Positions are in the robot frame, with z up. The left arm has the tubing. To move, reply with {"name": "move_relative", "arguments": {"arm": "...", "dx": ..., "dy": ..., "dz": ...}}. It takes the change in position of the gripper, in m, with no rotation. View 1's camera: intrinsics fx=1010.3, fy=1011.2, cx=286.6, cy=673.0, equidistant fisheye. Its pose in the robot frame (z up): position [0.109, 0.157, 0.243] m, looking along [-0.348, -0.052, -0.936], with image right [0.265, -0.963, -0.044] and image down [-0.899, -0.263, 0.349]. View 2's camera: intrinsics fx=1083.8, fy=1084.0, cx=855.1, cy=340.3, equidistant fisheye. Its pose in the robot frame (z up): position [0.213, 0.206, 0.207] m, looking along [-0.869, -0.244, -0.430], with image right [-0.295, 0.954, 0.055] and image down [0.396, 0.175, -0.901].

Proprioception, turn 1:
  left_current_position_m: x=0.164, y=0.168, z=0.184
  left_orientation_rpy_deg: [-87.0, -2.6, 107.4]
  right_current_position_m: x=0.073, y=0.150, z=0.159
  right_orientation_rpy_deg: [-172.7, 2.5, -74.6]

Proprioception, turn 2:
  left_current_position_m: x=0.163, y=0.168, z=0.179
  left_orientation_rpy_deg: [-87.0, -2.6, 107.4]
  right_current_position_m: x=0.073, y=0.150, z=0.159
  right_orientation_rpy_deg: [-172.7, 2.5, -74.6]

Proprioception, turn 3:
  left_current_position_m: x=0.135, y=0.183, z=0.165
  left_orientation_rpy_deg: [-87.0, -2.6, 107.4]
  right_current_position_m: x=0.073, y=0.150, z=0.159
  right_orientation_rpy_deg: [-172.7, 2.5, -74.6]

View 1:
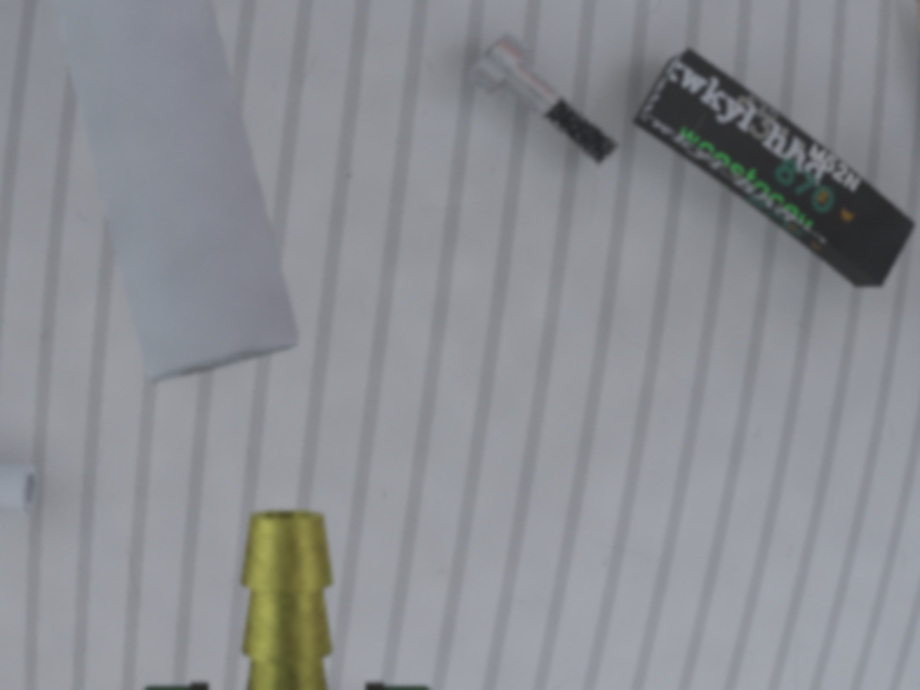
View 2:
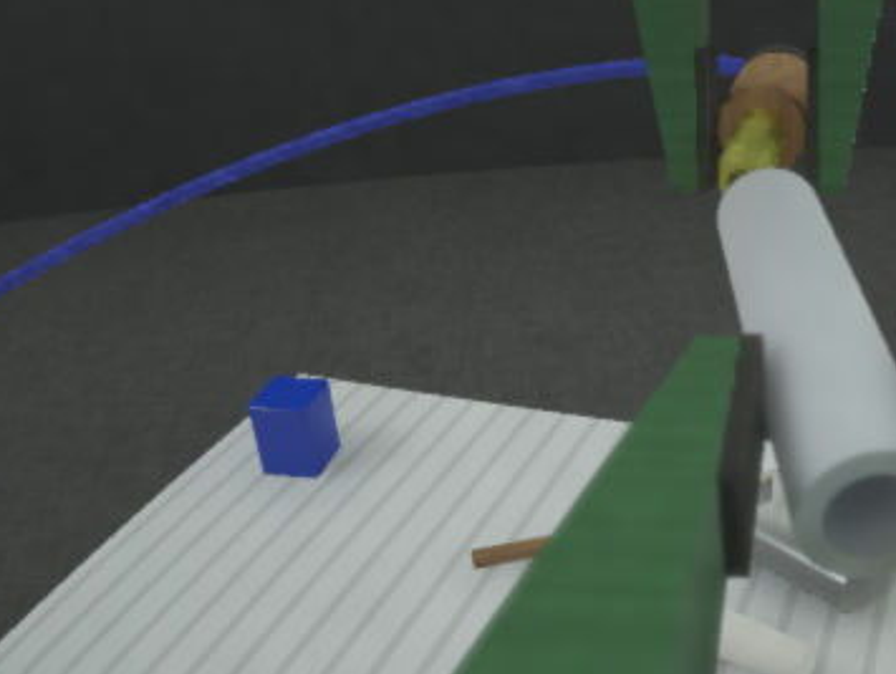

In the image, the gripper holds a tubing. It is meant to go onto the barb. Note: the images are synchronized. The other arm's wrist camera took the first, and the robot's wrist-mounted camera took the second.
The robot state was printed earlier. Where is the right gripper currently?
x=0.073, y=0.150, z=0.159

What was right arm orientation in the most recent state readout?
[-172.7, 2.5, -74.6]

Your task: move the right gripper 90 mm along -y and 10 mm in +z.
{"name": "move_relative", "arguments": {"arm": "right", "dx": 0.000, "dy": -0.090, "dz": 0.010}}

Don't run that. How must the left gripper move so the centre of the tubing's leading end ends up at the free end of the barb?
{"name": "move_relative", "arguments": {"arm": "left", "dx": -0.010, "dy": -0.008, "dz": 0.000}}
